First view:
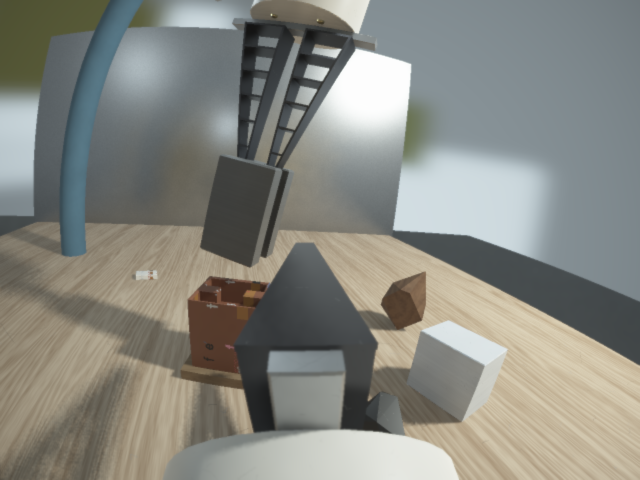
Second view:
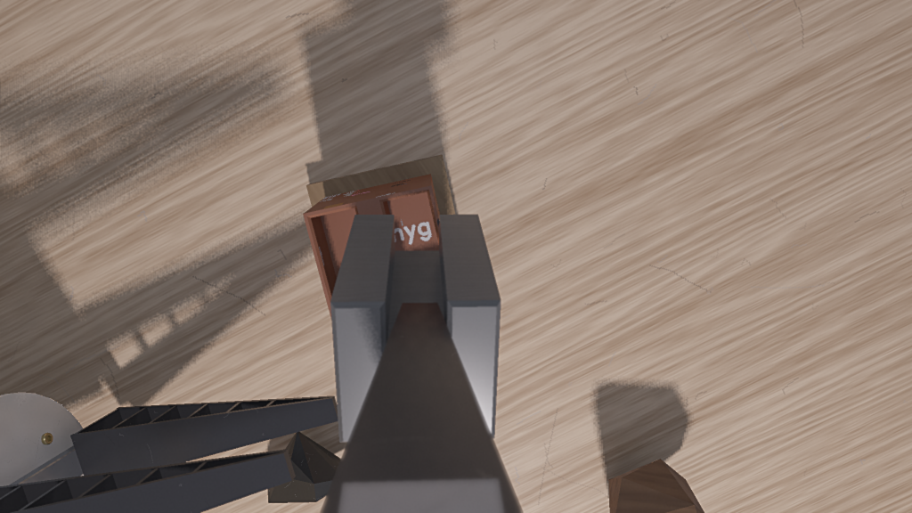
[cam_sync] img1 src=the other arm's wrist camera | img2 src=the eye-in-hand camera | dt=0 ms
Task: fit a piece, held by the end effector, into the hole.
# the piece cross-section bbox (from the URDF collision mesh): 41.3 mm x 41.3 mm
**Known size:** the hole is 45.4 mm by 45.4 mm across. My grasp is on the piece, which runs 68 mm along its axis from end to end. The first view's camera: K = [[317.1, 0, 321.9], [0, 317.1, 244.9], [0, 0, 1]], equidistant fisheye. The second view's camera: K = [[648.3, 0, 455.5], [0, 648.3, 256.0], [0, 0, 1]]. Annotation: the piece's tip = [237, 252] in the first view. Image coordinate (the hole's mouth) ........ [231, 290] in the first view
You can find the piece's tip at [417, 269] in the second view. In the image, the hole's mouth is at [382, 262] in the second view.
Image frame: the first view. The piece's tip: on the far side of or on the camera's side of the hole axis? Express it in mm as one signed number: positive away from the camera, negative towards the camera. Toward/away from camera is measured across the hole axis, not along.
13.7

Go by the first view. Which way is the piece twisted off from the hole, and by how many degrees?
Clockwise, 13°

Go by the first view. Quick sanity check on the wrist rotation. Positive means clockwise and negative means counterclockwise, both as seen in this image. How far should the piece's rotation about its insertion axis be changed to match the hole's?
-13°

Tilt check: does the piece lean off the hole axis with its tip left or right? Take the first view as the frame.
Left

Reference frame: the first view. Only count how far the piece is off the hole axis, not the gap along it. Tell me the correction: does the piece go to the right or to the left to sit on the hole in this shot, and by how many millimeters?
To the left, 3.5 millimeters

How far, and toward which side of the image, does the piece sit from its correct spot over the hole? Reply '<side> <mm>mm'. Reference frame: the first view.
right 3.5mm

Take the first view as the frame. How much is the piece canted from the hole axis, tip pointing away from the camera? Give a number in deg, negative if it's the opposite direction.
4

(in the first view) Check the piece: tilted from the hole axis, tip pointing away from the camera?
Yes
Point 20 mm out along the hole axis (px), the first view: [232, 264]
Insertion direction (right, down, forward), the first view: [-0.10, 0.97, 0.22]
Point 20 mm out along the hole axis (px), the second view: [378, 274]
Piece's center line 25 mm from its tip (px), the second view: [417, 301]
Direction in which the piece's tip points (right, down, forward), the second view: [-0.05, -0.38, 0.92]
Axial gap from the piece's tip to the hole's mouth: 25.1 mm
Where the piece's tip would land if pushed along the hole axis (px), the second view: [418, 254]
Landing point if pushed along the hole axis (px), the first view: [236, 284]
